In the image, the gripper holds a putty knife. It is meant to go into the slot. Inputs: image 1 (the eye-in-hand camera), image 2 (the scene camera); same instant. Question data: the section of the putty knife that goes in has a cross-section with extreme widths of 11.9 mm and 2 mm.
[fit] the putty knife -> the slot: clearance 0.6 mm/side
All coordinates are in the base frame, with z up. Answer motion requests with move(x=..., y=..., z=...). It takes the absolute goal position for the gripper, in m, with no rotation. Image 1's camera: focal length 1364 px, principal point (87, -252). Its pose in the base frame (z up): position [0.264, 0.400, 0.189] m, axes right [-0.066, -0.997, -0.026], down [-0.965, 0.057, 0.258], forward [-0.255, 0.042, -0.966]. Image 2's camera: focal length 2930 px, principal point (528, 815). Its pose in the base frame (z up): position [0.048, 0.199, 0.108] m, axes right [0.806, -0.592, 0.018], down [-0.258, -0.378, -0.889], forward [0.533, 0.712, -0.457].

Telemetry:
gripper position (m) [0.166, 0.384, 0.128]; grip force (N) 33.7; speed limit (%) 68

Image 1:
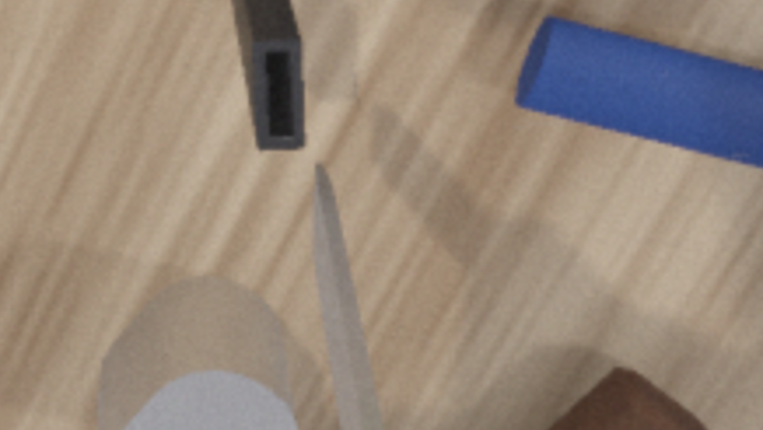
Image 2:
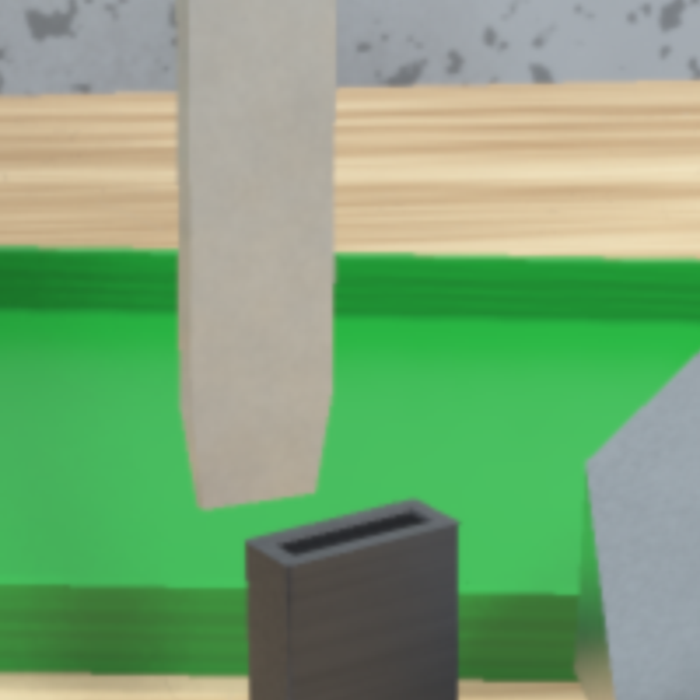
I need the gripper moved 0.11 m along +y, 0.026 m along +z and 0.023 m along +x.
move(x=0.189, y=0.494, z=0.154)
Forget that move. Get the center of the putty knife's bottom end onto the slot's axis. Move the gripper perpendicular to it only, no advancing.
move(x=0.177, y=0.388, z=0.128)
